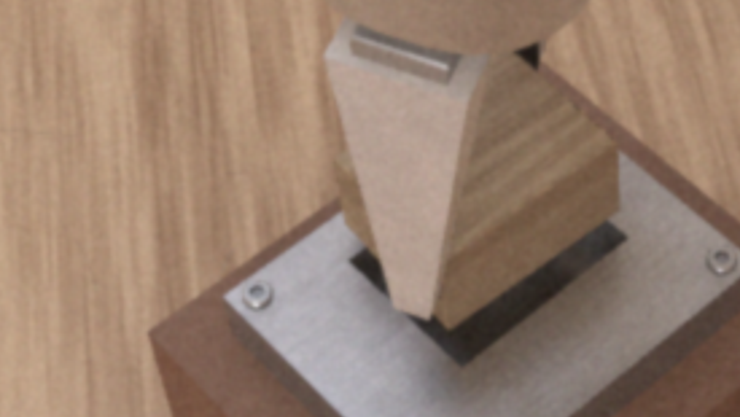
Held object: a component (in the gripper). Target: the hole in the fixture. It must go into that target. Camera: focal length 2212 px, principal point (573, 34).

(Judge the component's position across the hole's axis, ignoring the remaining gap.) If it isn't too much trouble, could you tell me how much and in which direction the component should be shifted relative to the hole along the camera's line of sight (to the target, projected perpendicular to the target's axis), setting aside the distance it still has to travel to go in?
5 mm toward the camera

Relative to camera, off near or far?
Far

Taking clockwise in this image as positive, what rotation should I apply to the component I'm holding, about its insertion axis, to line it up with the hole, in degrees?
-2.8°

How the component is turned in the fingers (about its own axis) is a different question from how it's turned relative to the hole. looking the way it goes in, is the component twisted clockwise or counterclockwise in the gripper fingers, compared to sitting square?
clockwise
